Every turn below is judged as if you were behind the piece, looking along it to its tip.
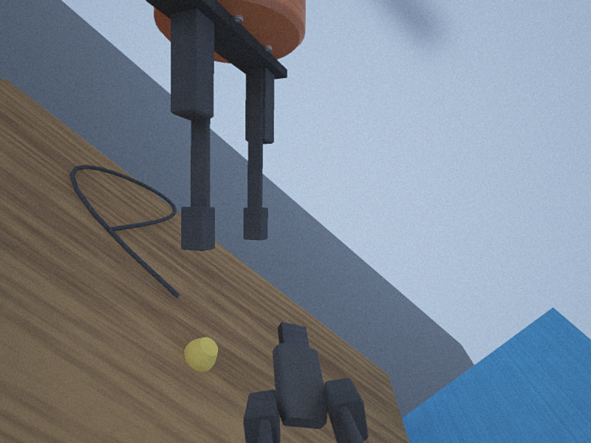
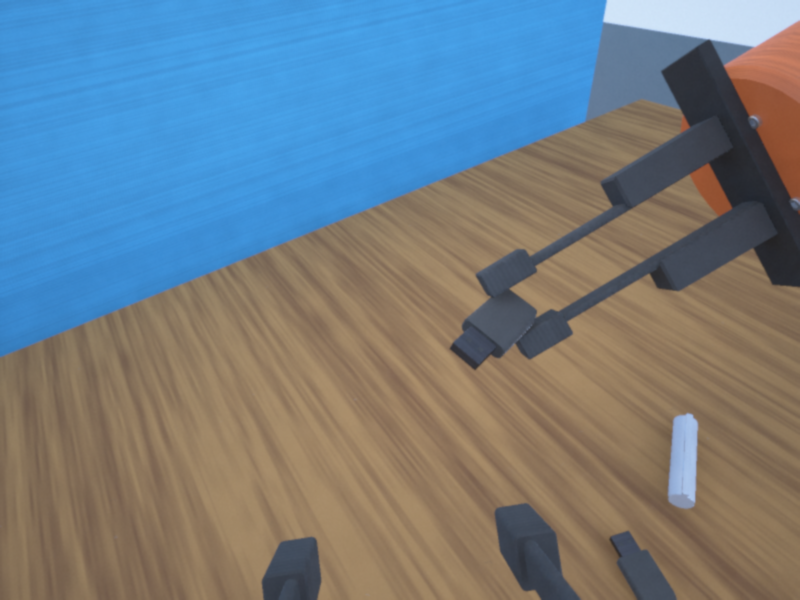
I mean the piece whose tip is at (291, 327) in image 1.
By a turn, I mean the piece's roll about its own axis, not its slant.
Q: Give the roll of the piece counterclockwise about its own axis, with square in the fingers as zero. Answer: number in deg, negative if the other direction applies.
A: -29.4

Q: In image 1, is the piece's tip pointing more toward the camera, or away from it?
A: away

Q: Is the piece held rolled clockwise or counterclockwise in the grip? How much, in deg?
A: clockwise, 29.4°
